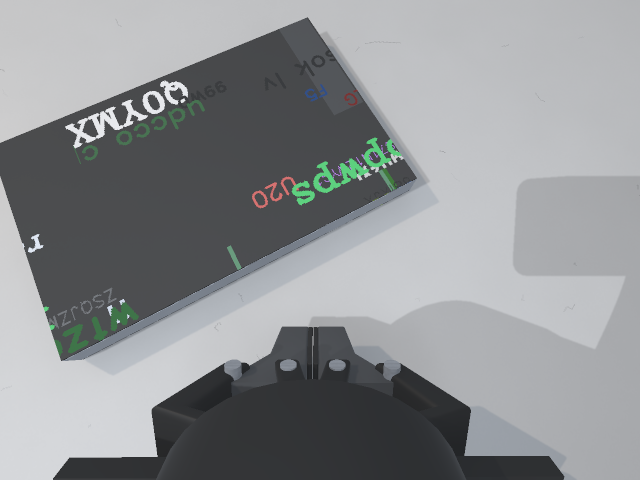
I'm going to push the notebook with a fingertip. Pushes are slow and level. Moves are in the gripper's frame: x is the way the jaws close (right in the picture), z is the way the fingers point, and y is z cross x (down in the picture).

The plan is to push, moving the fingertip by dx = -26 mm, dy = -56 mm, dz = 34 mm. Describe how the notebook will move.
It slides, and turns counterclockwise by about 5° (seen from above).

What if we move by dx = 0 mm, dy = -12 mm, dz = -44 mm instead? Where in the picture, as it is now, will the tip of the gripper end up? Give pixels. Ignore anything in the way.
[312, 422]

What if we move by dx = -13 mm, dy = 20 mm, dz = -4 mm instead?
[276, 410]

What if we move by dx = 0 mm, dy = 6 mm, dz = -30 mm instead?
[312, 438]
